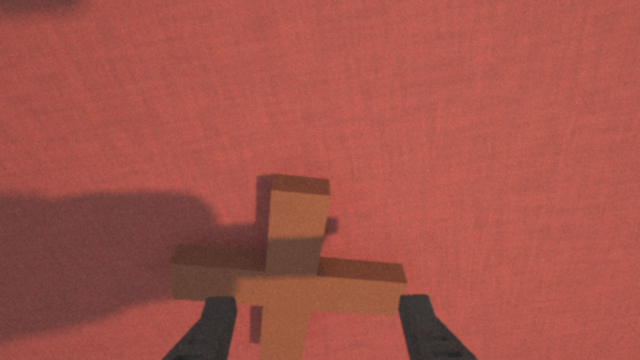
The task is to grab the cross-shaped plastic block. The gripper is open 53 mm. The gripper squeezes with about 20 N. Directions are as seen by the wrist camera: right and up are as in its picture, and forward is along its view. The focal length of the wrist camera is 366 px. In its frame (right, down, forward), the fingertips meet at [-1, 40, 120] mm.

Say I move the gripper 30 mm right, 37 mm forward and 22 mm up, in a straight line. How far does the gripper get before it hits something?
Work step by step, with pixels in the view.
Path of the gripper's tip: [317, 303] to [388, 222]
Height above the table: 49 mm to 6 mm
After 45 mm, a finger hits the cross-shaped plastic block at [312, 225].
Answer: About 45 mm
